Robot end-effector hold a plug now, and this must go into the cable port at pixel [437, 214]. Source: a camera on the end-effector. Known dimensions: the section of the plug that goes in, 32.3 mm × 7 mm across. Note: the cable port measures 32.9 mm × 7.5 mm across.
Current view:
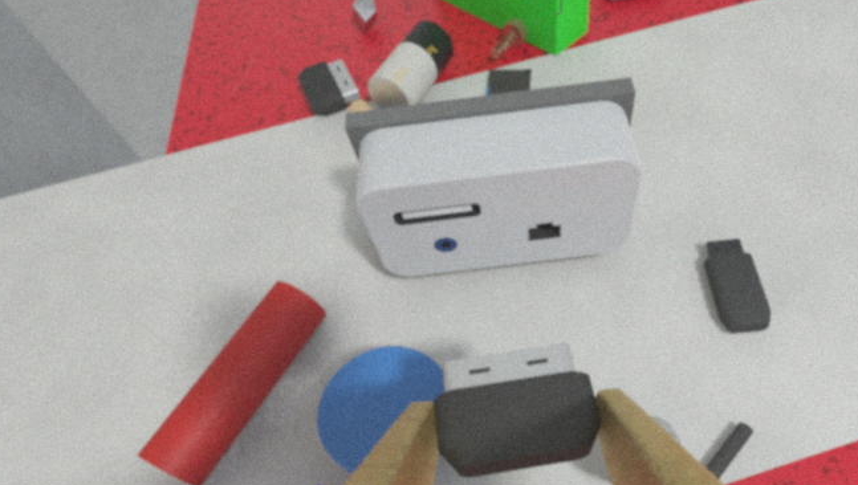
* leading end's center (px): (506, 358)
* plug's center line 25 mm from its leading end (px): (523, 453)
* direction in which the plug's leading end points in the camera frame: [-0.15, -0.82, 0.55]
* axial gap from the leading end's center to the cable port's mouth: 77.8 mm
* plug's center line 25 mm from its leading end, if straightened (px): (516, 456)
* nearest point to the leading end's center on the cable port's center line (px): (445, 411)

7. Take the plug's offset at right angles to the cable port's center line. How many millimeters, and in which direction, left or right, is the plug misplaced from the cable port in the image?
17.9 mm, right

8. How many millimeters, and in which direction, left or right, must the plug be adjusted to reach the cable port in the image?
17.9 mm, left

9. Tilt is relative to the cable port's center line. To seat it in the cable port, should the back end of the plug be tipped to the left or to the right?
left

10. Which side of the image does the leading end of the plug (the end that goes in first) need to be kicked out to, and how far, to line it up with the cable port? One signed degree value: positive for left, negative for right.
-3.2°

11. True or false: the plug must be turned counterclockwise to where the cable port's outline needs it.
True

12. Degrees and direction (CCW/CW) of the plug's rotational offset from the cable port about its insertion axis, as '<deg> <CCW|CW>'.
1.9 CW

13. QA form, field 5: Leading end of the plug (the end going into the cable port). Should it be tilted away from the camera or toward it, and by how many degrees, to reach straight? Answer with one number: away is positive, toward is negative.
-4.1°

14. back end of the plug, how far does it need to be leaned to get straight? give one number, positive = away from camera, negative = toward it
+4.1°

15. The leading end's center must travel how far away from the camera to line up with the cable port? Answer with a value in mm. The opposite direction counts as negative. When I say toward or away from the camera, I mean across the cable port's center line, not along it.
+34.1

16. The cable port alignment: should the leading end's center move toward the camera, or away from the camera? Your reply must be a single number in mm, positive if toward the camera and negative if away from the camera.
-34.1
